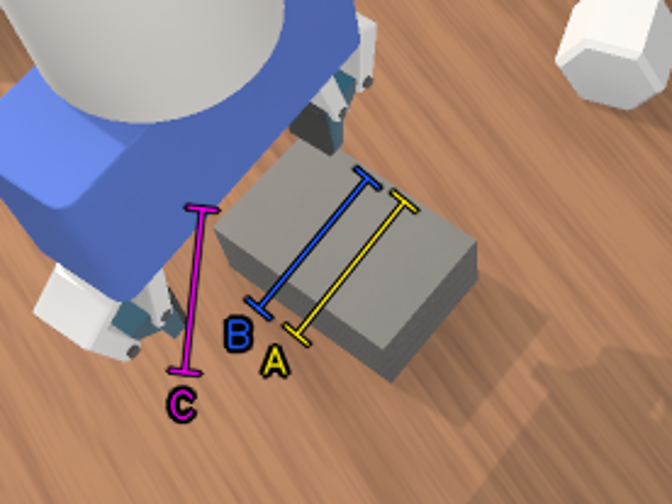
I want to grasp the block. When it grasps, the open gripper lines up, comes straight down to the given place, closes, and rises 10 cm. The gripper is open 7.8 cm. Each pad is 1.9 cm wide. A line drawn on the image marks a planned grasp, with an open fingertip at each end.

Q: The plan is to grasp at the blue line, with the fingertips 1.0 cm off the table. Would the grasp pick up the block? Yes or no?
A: Yes
